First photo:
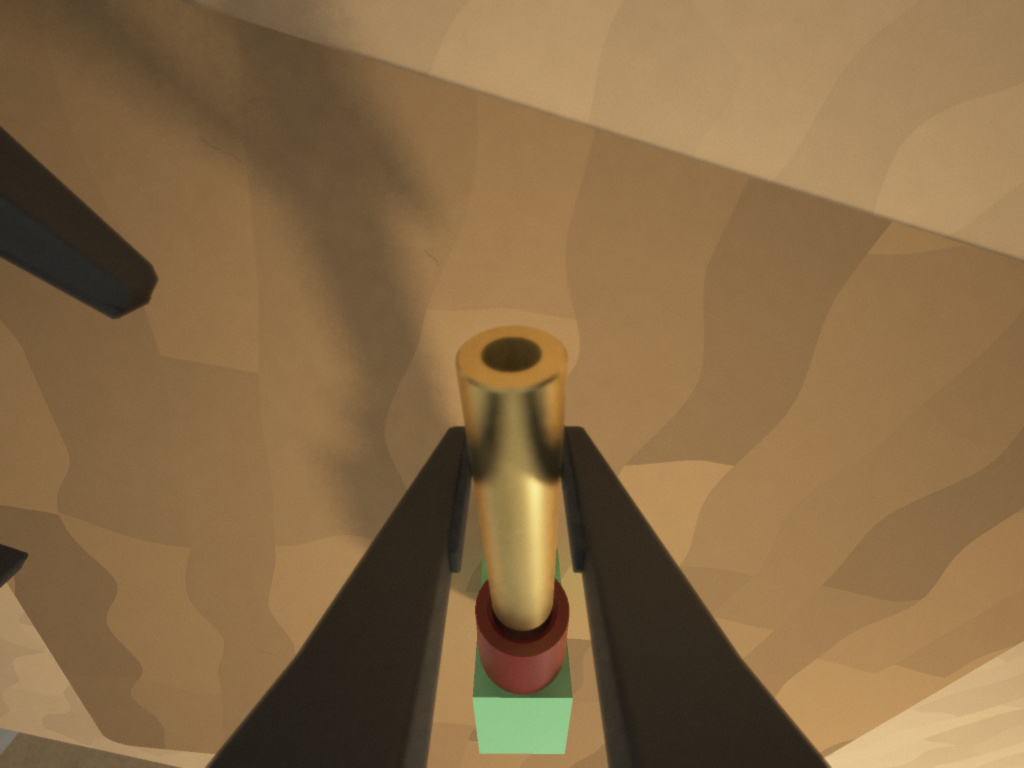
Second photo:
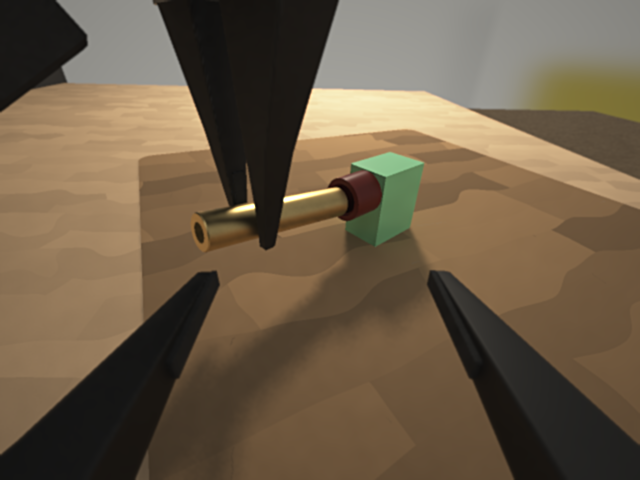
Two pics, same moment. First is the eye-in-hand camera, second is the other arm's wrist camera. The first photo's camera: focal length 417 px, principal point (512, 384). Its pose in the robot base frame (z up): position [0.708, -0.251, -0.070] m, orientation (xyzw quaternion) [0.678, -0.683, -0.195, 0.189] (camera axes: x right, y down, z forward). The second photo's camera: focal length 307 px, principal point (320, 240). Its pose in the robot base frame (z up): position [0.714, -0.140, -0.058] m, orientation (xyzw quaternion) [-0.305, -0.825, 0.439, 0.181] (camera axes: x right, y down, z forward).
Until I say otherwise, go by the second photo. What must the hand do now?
Tilt the held tube's back end 5.8° toward the bottom of the picture and 6.0° away from the viewer, pivoting on its tip. Then push it straight in.
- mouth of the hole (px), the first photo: (522, 606)
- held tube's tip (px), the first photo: (522, 597)
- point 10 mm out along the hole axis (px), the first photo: (522, 584)
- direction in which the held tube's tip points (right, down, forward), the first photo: [0.04, 0.77, 0.64]
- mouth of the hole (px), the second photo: (342, 200)
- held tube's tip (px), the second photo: (336, 202)
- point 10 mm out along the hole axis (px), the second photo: (329, 204)
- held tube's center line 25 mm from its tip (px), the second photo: (304, 209)
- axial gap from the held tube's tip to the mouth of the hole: 4.4 mm
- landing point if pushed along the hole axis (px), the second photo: (342, 199)
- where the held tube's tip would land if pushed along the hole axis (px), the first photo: (522, 606)
